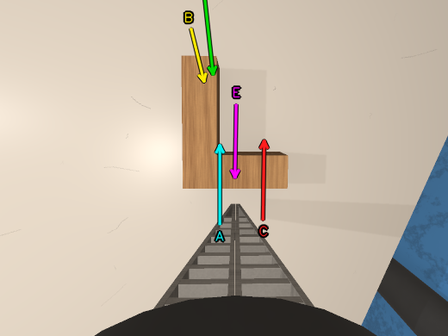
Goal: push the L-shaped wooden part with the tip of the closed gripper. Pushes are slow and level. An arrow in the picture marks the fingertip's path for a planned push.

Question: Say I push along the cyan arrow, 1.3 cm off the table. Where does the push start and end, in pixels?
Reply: From (219, 224) to (219, 145)

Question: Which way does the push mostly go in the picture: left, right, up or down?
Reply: up

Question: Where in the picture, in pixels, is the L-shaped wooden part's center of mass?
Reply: (219, 140)

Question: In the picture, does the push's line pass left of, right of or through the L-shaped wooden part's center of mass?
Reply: Through it

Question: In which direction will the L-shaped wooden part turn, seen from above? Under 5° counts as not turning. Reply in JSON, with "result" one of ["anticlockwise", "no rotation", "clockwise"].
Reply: {"result": "no rotation"}
